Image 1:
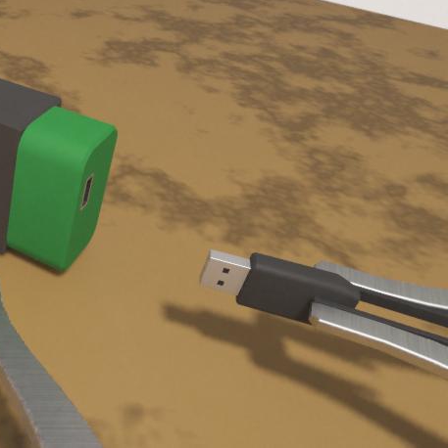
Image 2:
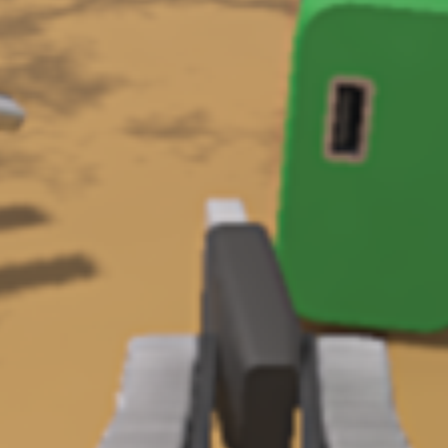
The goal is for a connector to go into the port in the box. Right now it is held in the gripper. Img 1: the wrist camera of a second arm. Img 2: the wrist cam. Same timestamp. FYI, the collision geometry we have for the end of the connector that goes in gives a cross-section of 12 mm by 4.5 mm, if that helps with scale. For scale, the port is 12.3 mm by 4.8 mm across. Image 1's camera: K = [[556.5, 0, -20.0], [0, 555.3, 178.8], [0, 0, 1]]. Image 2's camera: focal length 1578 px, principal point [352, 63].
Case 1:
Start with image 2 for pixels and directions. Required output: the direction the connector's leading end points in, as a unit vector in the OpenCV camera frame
[-0.20, -0.35, 0.92]

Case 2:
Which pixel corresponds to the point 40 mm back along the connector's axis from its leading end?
[266, 407]

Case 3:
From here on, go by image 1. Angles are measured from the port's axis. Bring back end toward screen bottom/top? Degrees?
Toward screen bottom, 8°

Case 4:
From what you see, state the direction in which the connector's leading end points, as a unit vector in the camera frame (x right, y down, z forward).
[-0.94, -0.25, 0.24]

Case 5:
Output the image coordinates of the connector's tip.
[204, 267]

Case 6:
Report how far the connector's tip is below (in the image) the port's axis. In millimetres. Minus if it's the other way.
9

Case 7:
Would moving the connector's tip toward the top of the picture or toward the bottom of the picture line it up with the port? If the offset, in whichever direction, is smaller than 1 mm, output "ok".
Up

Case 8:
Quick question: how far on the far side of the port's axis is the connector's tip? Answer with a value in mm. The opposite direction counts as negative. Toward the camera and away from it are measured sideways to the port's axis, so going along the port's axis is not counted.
-12

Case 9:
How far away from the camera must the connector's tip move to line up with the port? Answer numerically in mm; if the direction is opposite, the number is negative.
12

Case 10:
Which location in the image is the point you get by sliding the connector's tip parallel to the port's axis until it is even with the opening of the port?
[69, 210]

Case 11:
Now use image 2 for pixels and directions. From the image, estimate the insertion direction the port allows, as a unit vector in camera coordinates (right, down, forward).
[0.04, -0.33, 0.94]

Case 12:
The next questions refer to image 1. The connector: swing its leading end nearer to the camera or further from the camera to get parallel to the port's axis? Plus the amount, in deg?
Further, 11°

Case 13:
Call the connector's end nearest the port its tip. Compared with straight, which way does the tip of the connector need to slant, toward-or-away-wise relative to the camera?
Away from the camera

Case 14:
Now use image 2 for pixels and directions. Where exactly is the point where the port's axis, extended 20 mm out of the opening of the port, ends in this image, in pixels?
[342, 168]

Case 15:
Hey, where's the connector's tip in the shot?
[221, 240]

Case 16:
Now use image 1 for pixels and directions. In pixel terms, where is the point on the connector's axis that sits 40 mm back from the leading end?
[342, 304]

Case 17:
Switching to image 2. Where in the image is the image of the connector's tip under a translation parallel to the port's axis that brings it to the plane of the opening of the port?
[257, 112]

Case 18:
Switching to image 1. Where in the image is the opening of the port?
[86, 192]

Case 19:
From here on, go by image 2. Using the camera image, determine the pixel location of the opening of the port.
[348, 119]

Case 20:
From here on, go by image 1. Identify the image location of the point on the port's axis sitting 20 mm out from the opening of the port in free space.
[138, 212]
